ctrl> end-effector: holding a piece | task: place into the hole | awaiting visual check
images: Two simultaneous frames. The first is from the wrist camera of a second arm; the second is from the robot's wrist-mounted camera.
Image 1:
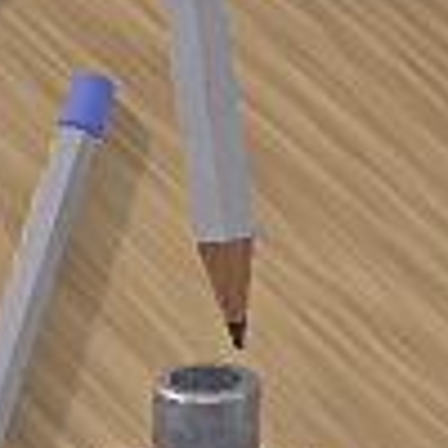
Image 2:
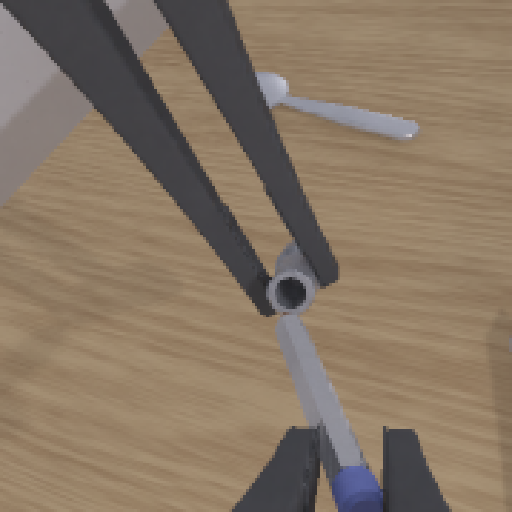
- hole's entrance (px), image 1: (206, 378)
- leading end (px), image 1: (239, 348)
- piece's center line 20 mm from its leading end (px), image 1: (215, 166)
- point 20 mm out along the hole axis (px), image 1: (207, 197)
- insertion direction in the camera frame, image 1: [-0.01, 0.96, 0.30]
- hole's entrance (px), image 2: (290, 293)
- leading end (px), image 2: (284, 313)
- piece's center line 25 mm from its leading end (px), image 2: (297, 345)
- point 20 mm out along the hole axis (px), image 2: (282, 310)
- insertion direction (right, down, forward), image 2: [0.02, -0.22, 0.98]
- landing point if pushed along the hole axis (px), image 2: (284, 311)
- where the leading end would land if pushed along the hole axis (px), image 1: (239, 368)
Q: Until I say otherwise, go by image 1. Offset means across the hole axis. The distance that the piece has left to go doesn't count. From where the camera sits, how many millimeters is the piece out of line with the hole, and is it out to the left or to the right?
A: 3.5 mm, to the right
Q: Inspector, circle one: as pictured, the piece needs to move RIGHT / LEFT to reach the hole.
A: Left
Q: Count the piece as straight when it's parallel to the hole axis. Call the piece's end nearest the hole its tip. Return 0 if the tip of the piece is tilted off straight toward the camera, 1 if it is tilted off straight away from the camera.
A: 0
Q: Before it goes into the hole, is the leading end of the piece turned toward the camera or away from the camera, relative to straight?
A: toward
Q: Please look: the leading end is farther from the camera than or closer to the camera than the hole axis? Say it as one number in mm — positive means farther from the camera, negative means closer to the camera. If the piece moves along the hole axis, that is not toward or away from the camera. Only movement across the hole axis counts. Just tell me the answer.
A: +3.1
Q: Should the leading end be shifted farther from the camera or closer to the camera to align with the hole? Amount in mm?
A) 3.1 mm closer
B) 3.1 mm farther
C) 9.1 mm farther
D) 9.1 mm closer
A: A
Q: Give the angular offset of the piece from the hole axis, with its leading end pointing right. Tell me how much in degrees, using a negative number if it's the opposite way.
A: +8
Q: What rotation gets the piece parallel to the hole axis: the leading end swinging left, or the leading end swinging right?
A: left
